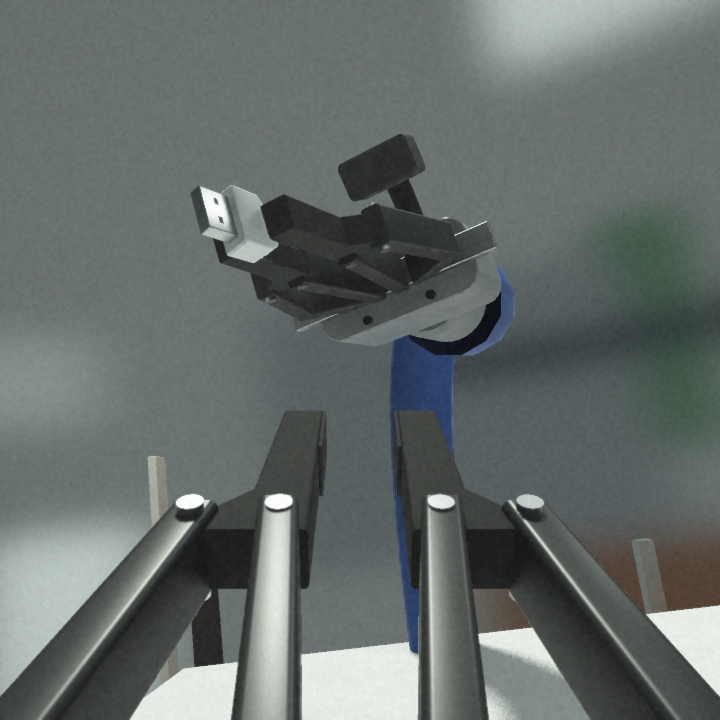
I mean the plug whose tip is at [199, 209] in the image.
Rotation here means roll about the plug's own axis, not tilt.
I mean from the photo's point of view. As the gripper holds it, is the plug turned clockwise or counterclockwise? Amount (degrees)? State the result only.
counterclockwise, 5 degrees
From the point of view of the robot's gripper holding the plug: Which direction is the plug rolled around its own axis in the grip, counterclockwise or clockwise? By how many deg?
clockwise, 5 degrees
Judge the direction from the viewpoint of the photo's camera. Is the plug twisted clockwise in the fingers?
no
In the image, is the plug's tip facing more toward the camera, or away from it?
toward
